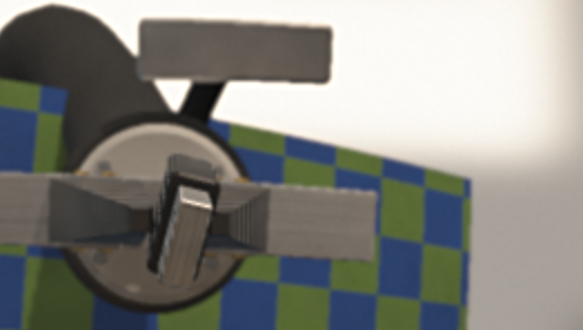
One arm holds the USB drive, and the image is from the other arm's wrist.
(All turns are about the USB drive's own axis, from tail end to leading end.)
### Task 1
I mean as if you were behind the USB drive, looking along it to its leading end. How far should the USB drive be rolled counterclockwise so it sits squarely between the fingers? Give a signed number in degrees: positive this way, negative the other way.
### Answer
-11

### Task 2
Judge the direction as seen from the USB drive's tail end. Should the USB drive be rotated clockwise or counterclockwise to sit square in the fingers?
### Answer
Clockwise

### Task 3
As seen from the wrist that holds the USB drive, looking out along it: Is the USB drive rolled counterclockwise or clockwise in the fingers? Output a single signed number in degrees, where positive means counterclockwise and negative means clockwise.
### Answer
+11
